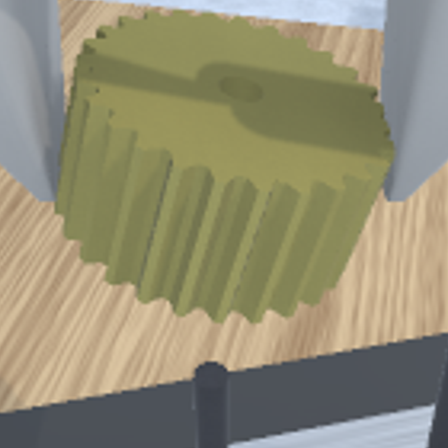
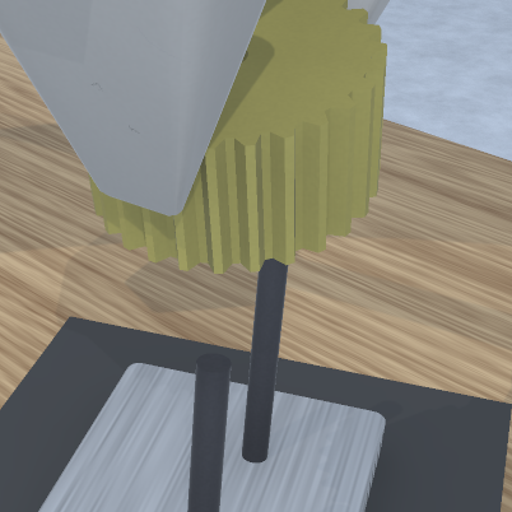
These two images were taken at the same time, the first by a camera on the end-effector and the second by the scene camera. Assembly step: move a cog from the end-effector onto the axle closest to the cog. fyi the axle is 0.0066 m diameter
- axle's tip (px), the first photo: (210, 374)
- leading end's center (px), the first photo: (204, 212)
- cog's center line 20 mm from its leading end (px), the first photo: (235, 109)
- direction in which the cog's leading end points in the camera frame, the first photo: [-0.24, 0.80, 0.56]
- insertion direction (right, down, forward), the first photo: [0.00, 0.82, 0.58]
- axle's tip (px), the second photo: (213, 362)
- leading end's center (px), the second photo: (232, 178)
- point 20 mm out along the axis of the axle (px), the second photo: (220, 269)
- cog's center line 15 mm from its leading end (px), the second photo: (228, 102)
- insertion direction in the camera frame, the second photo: [0.01, 0.83, 0.55]
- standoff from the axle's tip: 37.7 mm
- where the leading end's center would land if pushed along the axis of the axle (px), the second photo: (219, 362)
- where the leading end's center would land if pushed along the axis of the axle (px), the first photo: (207, 371)
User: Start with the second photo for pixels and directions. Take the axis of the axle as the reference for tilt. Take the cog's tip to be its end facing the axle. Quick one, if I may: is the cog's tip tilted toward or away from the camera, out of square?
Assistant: Away
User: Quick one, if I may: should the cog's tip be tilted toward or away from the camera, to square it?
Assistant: Toward
